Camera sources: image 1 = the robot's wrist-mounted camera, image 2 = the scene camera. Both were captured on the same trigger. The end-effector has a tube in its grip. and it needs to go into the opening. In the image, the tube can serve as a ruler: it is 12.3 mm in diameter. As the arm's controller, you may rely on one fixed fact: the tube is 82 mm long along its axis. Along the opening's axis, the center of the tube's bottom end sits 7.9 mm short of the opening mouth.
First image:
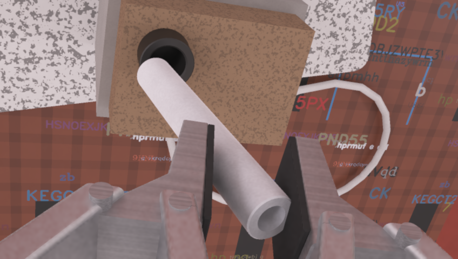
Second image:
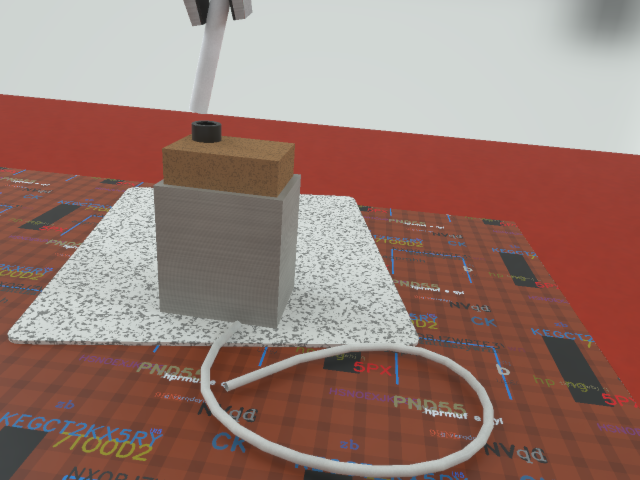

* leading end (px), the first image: [154, 74]
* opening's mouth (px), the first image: [167, 64]
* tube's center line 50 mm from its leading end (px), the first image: [213, 147]
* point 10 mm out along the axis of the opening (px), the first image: [171, 75]
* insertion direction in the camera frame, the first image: [-0.23, -0.49, 0.84]
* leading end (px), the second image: [198, 110]
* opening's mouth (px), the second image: [206, 123]
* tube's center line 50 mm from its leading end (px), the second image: [213, 34]
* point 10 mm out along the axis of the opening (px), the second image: [206, 108]
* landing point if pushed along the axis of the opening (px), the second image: [198, 122]
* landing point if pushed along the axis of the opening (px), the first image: [151, 65]
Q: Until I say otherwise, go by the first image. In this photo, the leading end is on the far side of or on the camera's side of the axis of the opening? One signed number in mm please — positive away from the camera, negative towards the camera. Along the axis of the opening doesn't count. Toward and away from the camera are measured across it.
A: -1.3
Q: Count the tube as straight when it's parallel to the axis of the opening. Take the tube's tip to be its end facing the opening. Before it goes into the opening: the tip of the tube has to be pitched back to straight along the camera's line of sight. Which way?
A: Away from the lens
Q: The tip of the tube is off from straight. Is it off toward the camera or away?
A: toward
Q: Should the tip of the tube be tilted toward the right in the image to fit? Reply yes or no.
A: yes
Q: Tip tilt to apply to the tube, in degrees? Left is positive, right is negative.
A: -11.8°
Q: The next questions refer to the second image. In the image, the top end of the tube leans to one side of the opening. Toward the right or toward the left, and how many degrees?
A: Toward the right, 12.1°
